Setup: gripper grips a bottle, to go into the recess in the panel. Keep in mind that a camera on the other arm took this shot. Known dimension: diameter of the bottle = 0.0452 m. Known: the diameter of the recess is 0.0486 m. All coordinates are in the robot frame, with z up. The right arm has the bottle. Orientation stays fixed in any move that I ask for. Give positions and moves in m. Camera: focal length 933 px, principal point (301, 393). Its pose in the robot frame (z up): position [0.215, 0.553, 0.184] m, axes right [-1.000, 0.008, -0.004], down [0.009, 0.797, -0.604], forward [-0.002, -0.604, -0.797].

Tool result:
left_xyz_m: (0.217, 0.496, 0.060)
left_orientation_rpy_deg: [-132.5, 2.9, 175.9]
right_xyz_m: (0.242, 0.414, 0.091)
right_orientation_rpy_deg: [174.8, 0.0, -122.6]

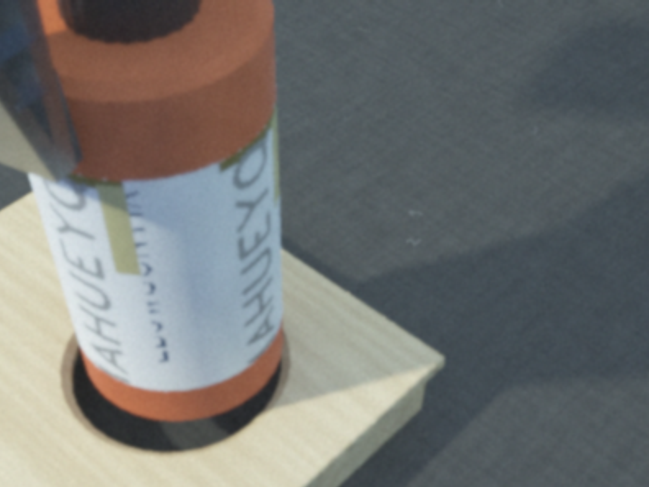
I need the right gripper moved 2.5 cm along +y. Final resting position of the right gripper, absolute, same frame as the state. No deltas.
(0.242, 0.439, 0.091)
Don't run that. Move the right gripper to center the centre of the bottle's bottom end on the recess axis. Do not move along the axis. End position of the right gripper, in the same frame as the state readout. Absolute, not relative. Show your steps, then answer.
Now at (0.242, 0.414, 0.091)
Move by (0.002, 0.003, 0.000)
x: 0.242 + 0.002 = 0.244
y: 0.414 + 0.003 = 0.417
z: 0.091 + 0.000 = 0.091
Answer: (0.244, 0.417, 0.091)
